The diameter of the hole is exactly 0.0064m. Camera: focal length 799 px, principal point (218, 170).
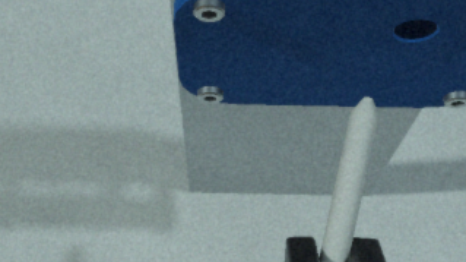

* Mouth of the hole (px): (415, 31)
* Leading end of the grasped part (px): (368, 98)
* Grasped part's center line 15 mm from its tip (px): (349, 187)
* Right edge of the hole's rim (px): (437, 29)
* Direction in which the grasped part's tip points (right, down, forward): [0.21, -0.98, 0.02]
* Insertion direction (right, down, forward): [0.02, -0.95, 0.32]
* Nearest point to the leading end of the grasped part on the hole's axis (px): (417, 65)
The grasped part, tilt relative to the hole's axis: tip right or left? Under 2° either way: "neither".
Right
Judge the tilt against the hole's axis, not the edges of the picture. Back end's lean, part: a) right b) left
b
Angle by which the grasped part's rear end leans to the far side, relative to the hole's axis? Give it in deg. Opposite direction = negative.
15
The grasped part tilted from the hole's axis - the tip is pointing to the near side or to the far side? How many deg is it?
Near side, 15°
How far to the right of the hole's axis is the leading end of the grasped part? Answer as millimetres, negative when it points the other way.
-8
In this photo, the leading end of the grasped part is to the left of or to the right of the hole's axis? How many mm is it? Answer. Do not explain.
Left, 8 mm
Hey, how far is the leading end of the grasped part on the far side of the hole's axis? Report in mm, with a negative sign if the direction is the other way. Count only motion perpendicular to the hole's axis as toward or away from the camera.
11
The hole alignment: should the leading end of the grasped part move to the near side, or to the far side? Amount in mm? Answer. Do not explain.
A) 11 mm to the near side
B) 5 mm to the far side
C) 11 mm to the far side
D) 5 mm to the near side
A
